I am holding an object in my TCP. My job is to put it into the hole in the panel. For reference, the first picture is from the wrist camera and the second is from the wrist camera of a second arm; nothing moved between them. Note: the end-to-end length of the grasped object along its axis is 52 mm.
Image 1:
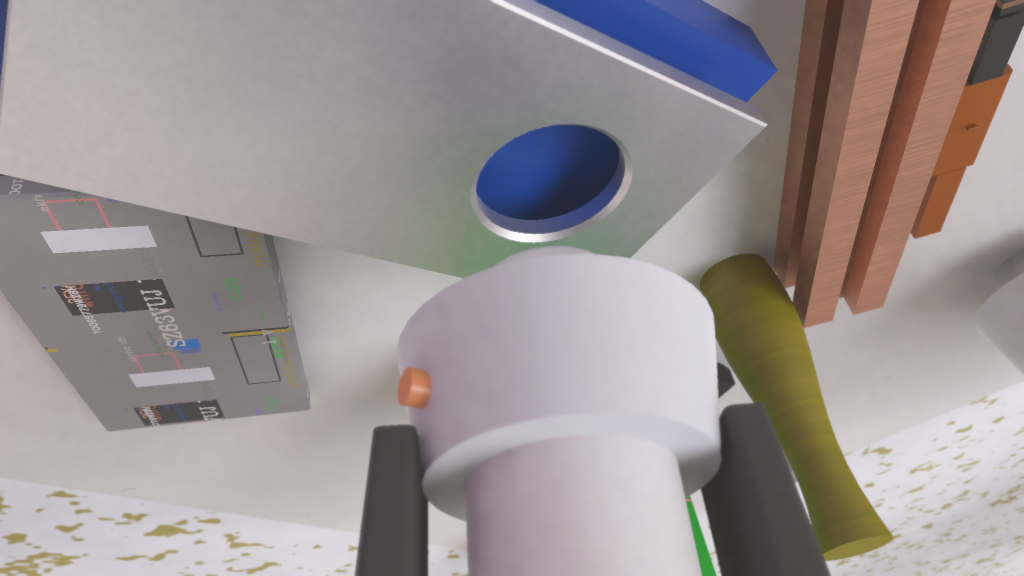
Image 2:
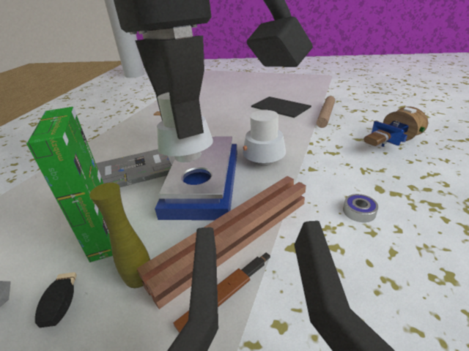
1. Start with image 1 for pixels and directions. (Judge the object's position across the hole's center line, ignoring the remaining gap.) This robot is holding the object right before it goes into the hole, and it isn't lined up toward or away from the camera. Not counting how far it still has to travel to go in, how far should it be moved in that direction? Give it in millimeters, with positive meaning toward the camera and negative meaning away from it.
+2.2 mm

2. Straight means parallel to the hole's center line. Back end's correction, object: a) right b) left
a

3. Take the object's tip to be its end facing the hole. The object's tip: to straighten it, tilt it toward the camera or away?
Toward, by 2°.

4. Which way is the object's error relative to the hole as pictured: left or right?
Left

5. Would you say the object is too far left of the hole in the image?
Yes
